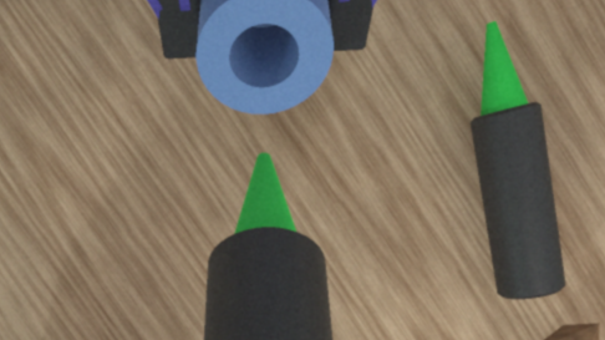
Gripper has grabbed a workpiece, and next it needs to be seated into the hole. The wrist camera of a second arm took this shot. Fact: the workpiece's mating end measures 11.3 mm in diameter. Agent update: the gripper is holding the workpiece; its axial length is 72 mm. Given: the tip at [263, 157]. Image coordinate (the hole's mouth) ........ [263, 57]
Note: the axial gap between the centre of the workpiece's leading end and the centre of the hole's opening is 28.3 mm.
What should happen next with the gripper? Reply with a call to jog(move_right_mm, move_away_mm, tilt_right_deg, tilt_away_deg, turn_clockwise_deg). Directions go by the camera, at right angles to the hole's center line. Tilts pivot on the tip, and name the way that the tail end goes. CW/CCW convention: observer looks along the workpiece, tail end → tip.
jog(0.3, -0.3, 0, 0, 0)
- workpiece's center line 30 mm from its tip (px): [266, 306]
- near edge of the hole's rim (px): [263, 23]
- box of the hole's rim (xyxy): [229, 23, 299, 87]
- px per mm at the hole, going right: 5.3
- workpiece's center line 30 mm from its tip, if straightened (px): [266, 306]
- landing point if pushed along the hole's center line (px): [262, 58]
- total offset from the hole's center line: 0.4 mm
